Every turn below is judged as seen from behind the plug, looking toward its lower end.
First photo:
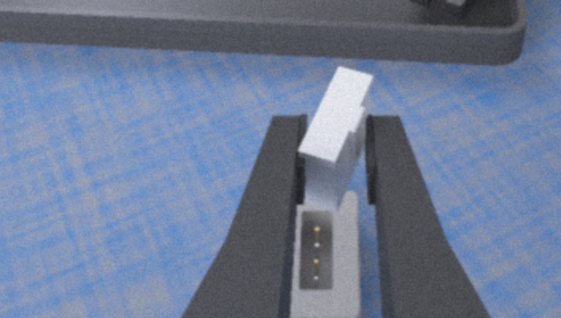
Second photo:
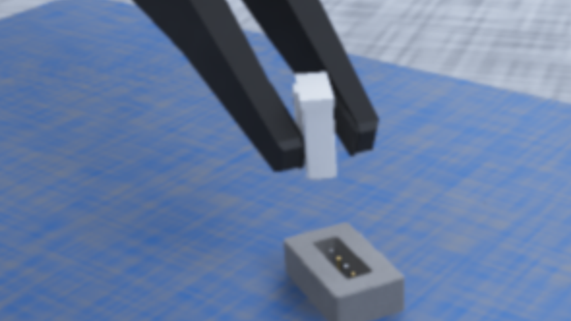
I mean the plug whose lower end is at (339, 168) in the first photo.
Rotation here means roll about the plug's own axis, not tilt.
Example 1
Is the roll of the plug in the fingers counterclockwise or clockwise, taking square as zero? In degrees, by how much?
Clockwise, 21°
